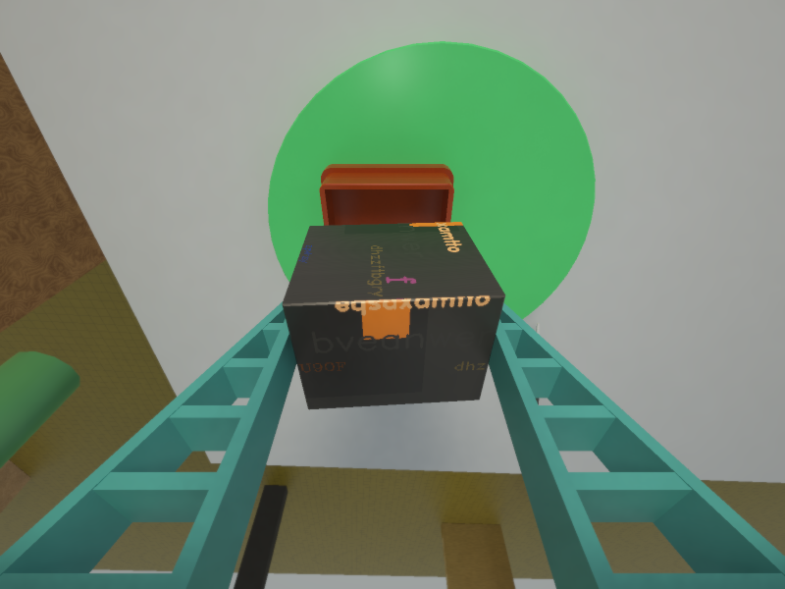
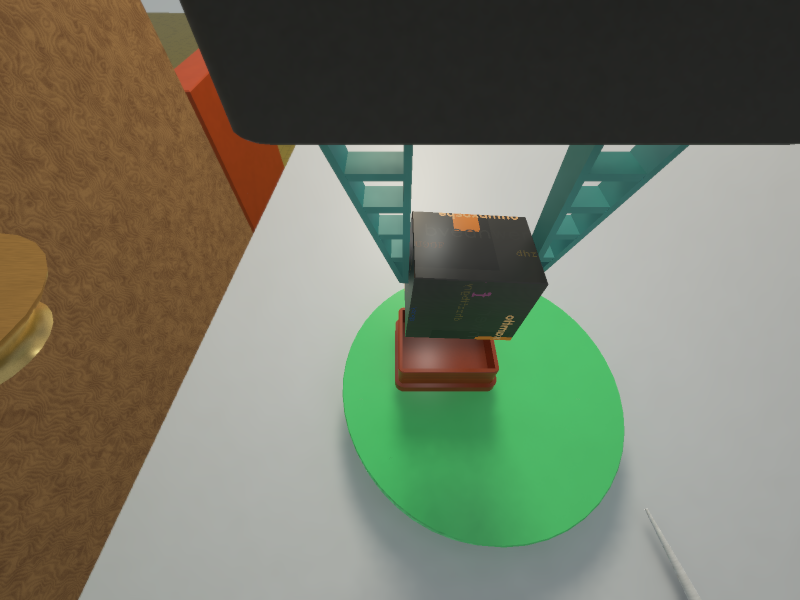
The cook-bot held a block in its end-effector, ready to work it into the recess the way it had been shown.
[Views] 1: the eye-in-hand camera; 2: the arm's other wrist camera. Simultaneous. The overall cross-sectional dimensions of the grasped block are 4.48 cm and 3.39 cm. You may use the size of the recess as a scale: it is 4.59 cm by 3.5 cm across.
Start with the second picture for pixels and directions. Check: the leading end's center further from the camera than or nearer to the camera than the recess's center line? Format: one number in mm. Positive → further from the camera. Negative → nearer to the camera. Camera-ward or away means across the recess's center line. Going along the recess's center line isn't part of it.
0
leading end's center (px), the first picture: (386, 272)
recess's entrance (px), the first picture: (387, 233)
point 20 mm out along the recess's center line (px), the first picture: (386, 257)
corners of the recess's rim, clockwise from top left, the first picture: (324, 189), (449, 189), (440, 270), (334, 270)
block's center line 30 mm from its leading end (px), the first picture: (393, 334)
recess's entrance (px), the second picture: (446, 337)
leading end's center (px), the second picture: (454, 306)
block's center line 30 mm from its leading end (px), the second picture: (469, 260)
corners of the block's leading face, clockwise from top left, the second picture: (404, 275), (496, 279), (510, 340), (405, 337)
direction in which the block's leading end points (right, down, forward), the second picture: [-0.07, 0.59, 0.80]
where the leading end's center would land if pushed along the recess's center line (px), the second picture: (446, 338)
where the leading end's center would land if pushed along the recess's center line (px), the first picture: (387, 233)

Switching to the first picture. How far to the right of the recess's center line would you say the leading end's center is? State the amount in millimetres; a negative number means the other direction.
0
